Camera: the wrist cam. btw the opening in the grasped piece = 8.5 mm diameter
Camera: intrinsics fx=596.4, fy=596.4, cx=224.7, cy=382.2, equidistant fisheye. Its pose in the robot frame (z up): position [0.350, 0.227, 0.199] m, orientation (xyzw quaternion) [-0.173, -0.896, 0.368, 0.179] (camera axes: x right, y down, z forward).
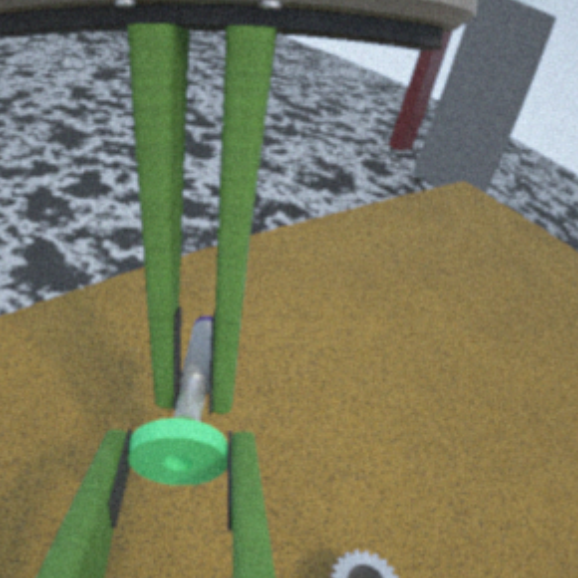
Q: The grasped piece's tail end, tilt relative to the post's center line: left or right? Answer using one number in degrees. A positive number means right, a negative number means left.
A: 8

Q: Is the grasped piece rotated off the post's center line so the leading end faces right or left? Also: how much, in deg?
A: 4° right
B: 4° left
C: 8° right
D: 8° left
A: D

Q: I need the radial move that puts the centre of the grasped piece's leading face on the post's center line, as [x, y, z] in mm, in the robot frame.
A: [-0.3, 0.4, -4.0]

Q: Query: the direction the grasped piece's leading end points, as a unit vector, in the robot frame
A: [-0.42, -0.89, 0.18]

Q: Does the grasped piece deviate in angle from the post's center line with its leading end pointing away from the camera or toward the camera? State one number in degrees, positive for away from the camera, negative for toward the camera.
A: -12

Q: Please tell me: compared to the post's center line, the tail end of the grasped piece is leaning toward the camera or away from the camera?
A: away

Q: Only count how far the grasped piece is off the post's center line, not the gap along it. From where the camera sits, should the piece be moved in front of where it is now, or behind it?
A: behind

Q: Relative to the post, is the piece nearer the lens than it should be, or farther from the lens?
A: Nearer

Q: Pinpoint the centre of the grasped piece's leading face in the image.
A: (179, 444)

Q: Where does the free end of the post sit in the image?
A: (185, 424)

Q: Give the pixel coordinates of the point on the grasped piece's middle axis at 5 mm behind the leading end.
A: (178, 460)

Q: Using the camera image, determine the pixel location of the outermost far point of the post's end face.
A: (183, 433)

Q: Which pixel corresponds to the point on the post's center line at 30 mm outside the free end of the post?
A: (168, 502)

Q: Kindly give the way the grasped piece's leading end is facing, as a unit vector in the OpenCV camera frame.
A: [0.01, -0.80, 0.60]

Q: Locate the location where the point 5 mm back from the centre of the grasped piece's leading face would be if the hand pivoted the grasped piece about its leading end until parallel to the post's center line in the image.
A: (176, 457)

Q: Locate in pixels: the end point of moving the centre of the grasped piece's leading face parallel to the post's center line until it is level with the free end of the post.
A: (186, 414)

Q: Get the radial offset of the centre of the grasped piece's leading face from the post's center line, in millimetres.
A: 4.0 mm
